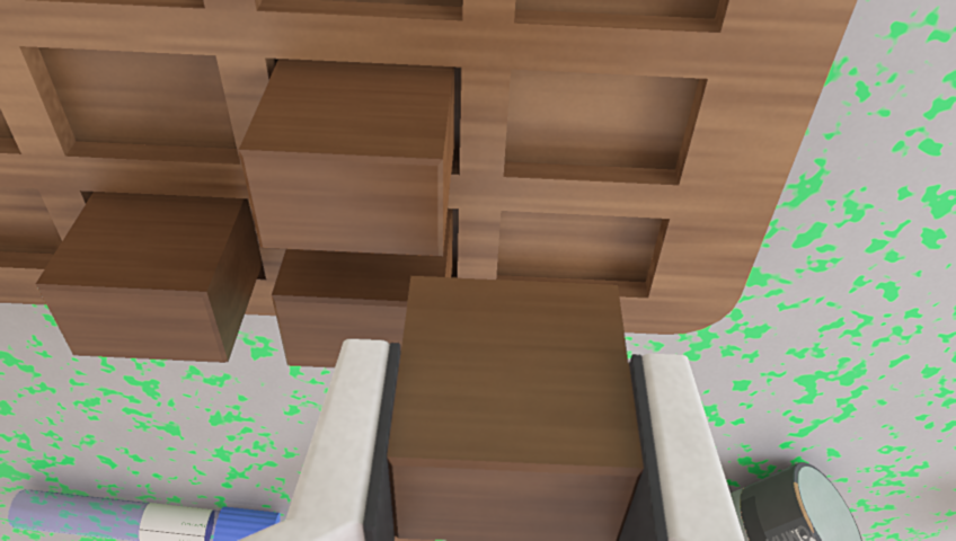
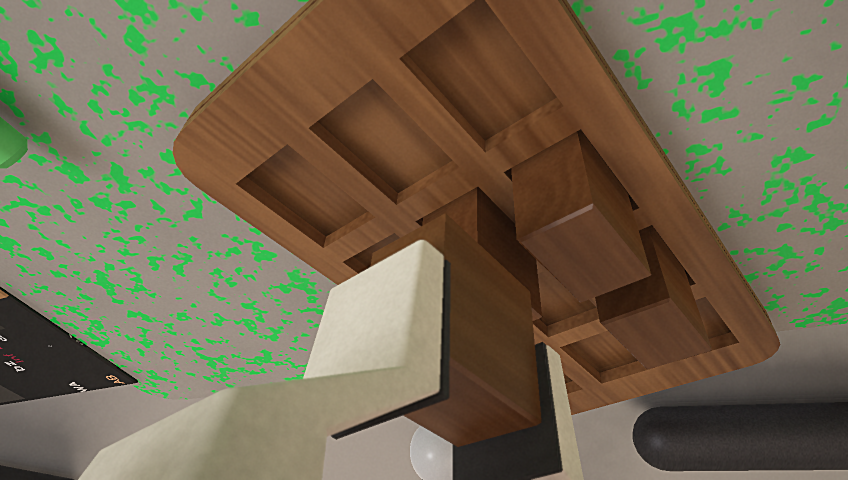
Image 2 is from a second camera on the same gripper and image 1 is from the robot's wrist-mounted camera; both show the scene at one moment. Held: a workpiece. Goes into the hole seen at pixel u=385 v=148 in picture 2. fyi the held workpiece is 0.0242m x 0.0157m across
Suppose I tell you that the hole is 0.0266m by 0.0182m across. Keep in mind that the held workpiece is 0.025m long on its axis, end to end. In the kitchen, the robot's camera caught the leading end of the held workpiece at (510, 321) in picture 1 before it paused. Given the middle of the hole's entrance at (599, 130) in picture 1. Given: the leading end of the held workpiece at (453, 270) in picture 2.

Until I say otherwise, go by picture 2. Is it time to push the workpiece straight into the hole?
No. Shift the workpiece 15.1 mm to the left and 2.1 mm toward the viewer. Then slide it straight in.
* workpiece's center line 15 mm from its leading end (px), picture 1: (510, 423)
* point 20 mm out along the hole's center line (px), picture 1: (612, 221)
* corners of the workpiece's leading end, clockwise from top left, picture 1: (416, 276), (611, 284), (594, 362), (418, 355)
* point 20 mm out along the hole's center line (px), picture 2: (373, 216)
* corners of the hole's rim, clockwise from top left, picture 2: (308, 128), (372, 78), (459, 167), (396, 204)
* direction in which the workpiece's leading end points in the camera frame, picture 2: [0.06, -0.72, 0.69]
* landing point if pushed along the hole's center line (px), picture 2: (456, 163)
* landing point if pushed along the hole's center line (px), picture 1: (511, 178)
